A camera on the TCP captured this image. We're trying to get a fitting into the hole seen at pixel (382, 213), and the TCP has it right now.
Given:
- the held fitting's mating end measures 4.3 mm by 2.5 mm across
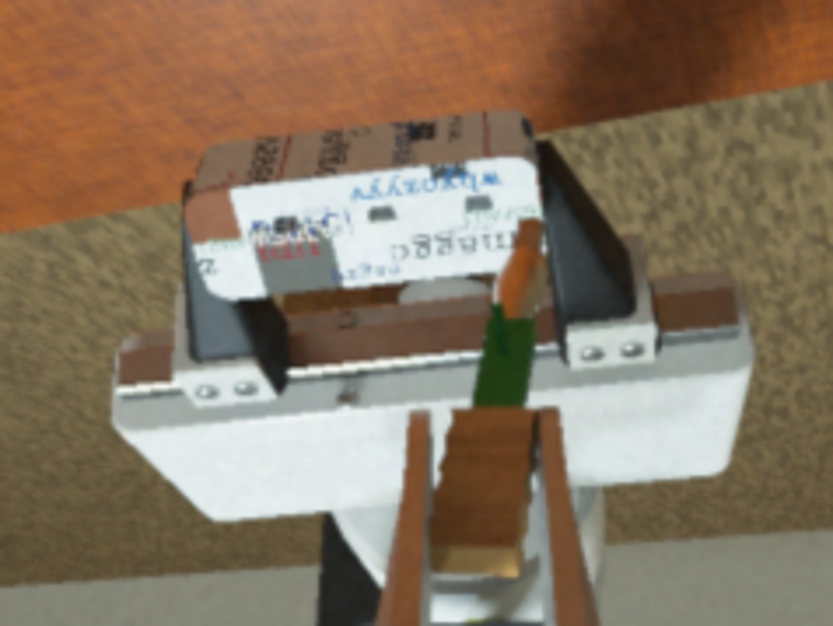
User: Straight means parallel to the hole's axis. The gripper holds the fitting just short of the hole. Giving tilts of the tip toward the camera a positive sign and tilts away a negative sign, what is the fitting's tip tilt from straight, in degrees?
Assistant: +5°

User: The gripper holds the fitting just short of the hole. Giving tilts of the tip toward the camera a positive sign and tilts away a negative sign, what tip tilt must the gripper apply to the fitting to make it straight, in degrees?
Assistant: -5°

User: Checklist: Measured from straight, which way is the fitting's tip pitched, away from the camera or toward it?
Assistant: The tip is pitched 5° toward the camera.

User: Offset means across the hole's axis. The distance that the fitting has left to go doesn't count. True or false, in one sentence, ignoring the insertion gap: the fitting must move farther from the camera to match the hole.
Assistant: True, it must move farther from the camera.

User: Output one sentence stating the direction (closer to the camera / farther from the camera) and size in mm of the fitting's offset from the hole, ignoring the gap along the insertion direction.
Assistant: The fitting is 9.4 mm closer to the camera.

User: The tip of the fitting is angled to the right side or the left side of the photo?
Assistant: It is angled to the right side.

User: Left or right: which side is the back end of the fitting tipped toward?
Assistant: Left

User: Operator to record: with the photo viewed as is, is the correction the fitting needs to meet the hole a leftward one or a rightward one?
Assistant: Leftward

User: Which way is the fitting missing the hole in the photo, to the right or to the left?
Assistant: It's missing it to the right.

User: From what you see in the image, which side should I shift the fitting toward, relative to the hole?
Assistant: The left
